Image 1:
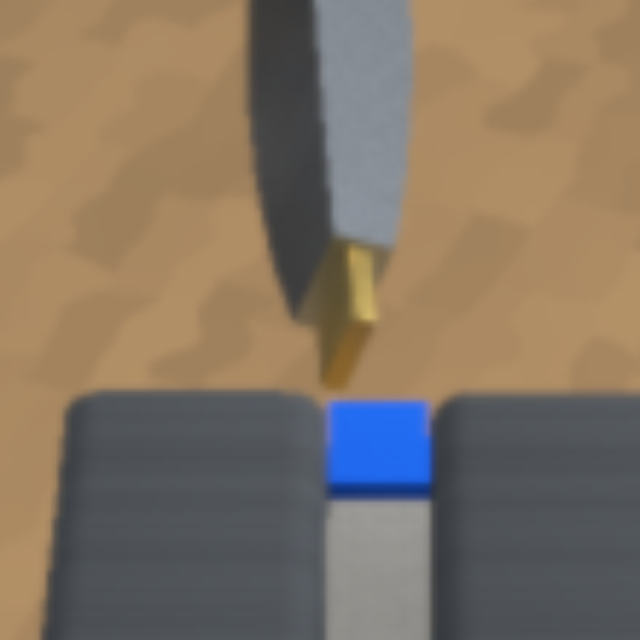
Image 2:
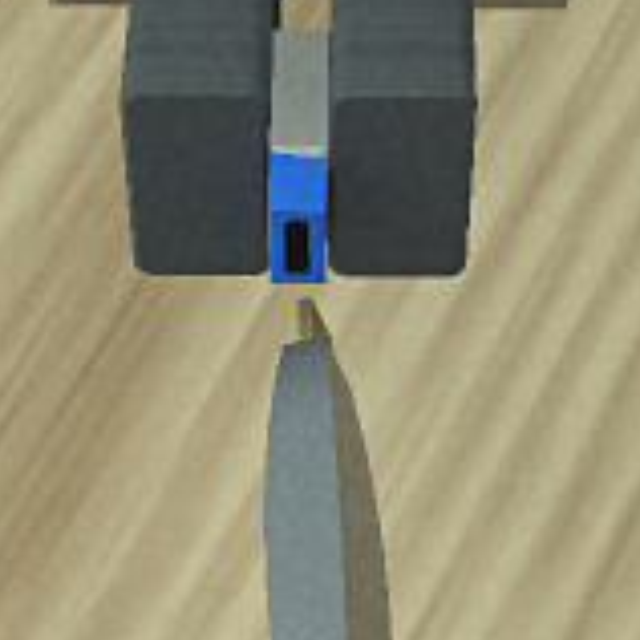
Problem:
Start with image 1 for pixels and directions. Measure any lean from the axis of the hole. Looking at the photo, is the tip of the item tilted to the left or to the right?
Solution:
To the right.
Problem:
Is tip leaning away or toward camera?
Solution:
away
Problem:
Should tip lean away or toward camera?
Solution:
toward
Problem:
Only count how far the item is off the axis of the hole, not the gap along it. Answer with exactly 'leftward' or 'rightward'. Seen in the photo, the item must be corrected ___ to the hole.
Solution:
rightward
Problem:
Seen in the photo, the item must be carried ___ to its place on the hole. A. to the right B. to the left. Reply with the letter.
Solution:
A
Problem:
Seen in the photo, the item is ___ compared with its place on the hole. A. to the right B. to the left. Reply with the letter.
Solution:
B
